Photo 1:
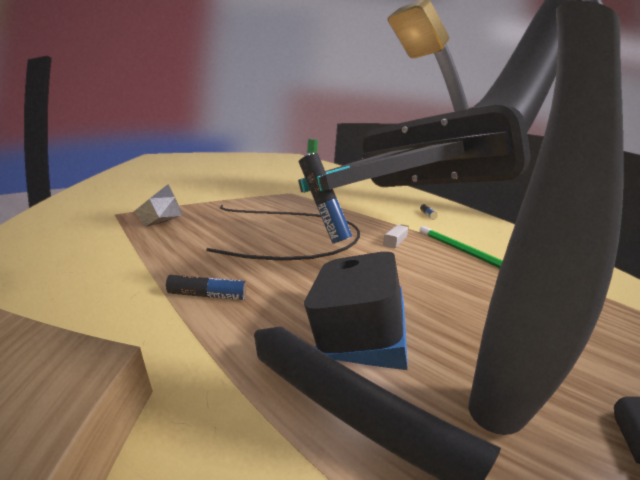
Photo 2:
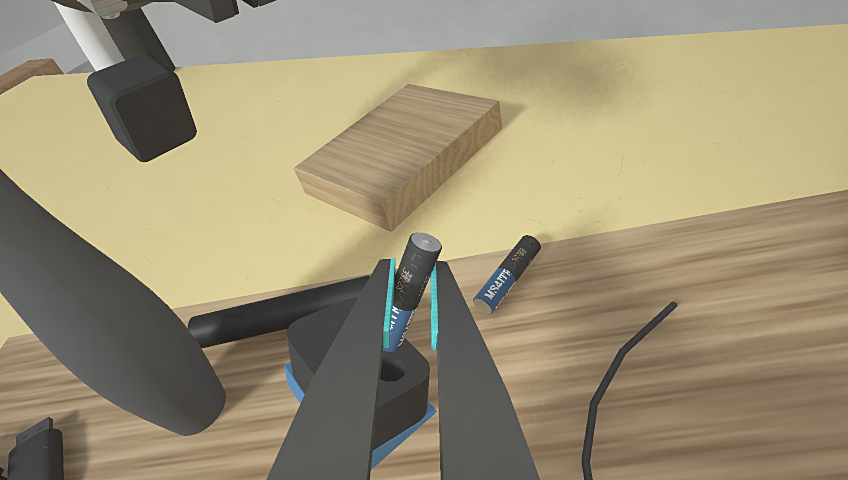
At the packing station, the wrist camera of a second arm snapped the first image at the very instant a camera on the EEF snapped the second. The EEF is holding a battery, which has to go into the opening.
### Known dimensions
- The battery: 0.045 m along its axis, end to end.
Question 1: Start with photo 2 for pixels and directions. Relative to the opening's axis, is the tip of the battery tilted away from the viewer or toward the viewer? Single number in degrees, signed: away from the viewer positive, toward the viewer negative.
2

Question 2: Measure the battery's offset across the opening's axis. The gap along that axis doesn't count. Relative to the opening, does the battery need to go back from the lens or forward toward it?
Forward toward the lens, 1.1 mm.

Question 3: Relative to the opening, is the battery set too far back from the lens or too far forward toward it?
Too far back from the lens, 1.1 mm.
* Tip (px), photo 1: (342, 240)
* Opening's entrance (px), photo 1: (347, 264)
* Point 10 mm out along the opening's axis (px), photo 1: (343, 245)
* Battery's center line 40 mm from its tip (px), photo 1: (310, 164)
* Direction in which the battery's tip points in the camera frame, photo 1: [0.38, 0.92, 0.04]
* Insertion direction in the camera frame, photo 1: [0.23, 0.94, 0.26]
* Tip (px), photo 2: (387, 341)
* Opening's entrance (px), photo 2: (390, 369)
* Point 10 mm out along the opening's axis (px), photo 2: (390, 349)
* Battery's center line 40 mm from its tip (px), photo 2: (422, 252)
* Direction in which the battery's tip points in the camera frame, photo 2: [-0.30, 0.80, 0.52]
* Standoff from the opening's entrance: 13.1 mm
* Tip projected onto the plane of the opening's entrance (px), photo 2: (387, 367)
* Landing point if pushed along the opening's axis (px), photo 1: (348, 265)
